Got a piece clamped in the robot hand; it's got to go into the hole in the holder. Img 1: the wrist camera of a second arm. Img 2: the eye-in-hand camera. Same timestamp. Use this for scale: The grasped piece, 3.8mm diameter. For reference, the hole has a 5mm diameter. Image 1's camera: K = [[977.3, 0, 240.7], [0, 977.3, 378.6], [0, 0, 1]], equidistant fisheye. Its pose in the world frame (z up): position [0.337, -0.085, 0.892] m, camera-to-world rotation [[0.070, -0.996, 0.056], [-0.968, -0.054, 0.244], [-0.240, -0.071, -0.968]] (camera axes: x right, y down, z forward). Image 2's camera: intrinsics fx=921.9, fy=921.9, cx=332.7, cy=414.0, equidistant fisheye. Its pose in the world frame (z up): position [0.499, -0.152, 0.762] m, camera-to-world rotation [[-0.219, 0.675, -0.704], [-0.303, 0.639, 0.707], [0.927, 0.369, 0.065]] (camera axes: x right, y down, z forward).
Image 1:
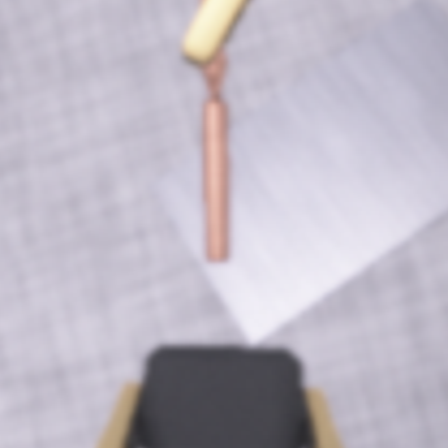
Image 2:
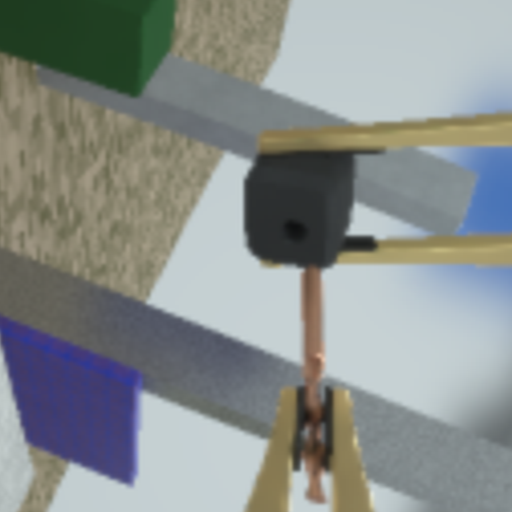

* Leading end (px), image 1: (218, 261)
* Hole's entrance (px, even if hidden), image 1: (214, 348)
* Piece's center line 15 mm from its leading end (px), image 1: (216, 157)
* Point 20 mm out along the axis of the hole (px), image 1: (218, 217)
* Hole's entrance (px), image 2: (293, 232)
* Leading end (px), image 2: (311, 273)
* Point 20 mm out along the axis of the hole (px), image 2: (266, 294)
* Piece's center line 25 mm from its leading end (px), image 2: (313, 370)
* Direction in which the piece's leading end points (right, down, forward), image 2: [-0.03, -0.76, 0.65]
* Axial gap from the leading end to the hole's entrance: 12.0 mm
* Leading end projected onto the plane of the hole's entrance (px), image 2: (325, 237)
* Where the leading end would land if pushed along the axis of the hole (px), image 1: (215, 344)
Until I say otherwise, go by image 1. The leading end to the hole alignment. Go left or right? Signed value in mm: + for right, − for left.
-0.1
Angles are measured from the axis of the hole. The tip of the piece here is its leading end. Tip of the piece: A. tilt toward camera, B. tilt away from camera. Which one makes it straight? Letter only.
A
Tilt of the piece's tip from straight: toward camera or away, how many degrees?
Away, 14°
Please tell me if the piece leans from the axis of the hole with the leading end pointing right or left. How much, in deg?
Right, 3°
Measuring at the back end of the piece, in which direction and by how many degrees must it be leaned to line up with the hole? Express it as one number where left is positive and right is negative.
-3°
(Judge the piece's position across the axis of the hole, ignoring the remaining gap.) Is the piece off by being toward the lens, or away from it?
Toward the lens, 6.6 mm.
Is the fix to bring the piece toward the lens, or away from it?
Away from the lens, 6.6 mm.
